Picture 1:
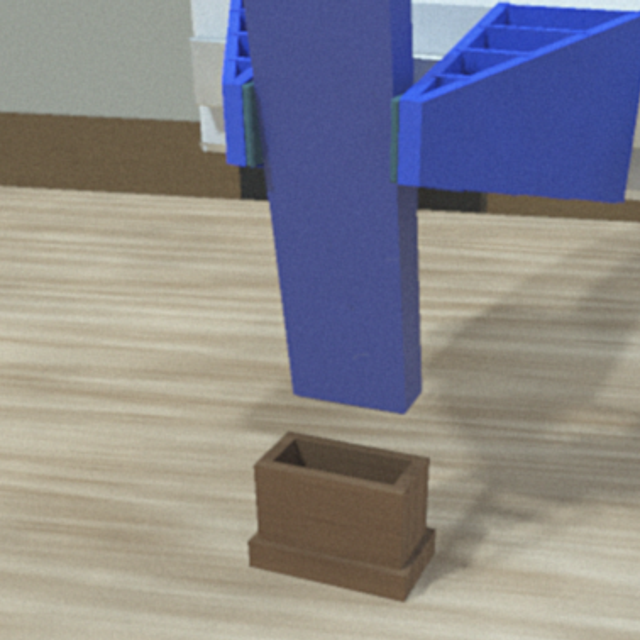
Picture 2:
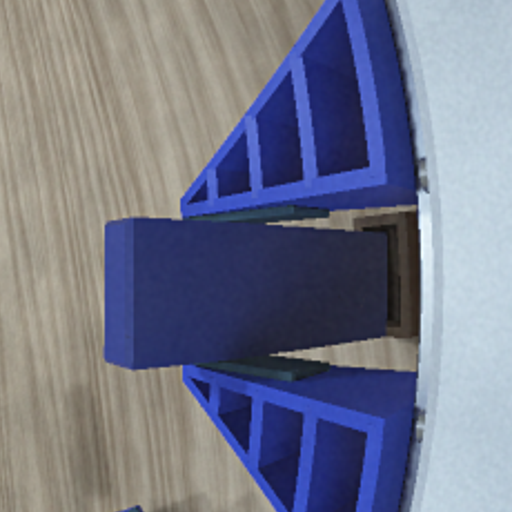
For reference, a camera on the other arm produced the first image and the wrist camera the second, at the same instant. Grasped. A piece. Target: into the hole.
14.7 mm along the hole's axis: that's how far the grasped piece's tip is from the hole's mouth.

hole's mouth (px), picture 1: (342, 461)
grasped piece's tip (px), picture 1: (357, 397)
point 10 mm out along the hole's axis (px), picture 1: (342, 422)
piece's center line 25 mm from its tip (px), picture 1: (349, 294)
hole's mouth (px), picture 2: (382, 276)
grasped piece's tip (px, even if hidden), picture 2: (375, 284)
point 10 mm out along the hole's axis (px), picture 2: (368, 277)
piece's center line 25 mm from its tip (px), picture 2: (324, 286)
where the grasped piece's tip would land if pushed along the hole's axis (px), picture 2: (394, 282)
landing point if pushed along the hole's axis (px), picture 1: (357, 454)

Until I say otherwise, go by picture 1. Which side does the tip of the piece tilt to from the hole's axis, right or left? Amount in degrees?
4° right

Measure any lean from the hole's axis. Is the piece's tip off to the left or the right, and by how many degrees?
The right, 4°

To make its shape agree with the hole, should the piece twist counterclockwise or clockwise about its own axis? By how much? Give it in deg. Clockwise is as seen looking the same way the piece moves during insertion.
2° counterclockwise

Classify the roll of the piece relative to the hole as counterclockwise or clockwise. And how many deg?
2° clockwise

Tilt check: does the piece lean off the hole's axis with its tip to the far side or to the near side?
far side

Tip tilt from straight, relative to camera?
6° away from the camera.

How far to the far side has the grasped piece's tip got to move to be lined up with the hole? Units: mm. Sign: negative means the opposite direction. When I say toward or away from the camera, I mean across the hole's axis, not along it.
-3.3

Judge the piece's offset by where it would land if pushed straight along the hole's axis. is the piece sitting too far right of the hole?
yes

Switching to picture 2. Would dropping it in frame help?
No

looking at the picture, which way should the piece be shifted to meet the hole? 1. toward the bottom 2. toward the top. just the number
2

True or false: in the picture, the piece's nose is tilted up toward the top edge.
False

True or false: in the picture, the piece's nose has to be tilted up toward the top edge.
True
